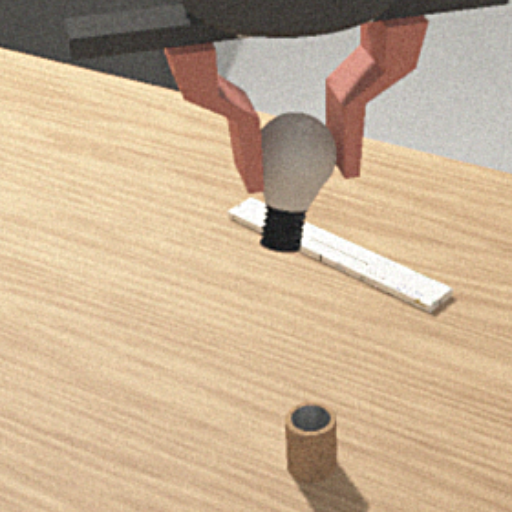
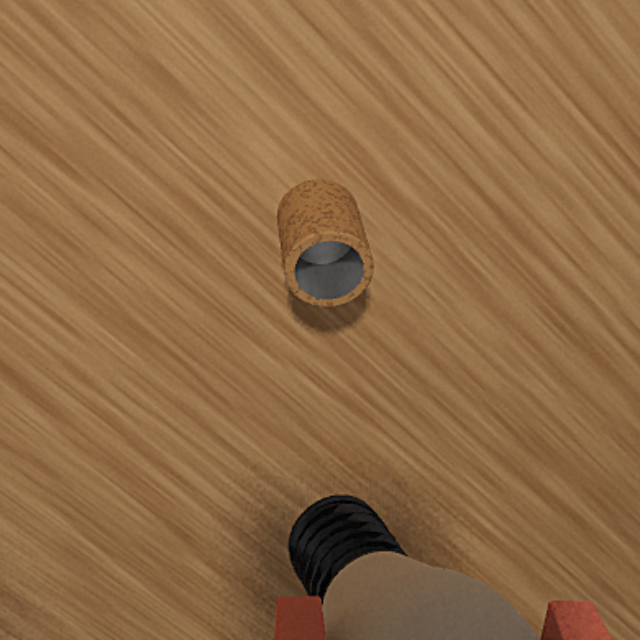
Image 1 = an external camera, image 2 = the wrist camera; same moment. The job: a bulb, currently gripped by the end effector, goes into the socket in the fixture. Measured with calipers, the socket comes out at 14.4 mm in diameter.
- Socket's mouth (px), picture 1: (310, 418)
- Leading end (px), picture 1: (280, 246)
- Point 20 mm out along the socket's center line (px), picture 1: (309, 375)
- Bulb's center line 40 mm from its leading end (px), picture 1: (299, 123)
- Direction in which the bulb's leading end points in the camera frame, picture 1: [-0.16, 0.93, 0.34]
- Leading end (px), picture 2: (332, 536)
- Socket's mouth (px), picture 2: (329, 270)
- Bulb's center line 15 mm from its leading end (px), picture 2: (377, 606)
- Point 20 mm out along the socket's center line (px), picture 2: (341, 327)
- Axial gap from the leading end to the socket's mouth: 73 mm
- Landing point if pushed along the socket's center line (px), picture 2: (291, 258)
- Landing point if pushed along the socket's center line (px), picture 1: (287, 417)
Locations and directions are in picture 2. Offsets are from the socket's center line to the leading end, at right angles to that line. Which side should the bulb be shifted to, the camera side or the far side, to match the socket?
The far side, 4 mm.
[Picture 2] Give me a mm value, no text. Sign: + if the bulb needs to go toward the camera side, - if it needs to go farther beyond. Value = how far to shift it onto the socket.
-4
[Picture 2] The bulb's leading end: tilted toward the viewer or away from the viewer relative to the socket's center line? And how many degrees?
Away, 10.1°
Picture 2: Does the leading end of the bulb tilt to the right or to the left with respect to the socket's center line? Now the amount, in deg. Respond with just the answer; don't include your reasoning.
Left, 16.8°
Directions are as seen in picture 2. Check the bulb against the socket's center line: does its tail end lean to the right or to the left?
Right
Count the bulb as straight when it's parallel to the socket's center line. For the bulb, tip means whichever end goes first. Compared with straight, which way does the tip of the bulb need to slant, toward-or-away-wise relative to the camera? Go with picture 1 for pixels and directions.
Away from the camera
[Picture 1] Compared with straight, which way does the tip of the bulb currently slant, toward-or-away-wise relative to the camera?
Toward the camera
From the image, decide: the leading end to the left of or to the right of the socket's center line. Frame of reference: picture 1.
Left
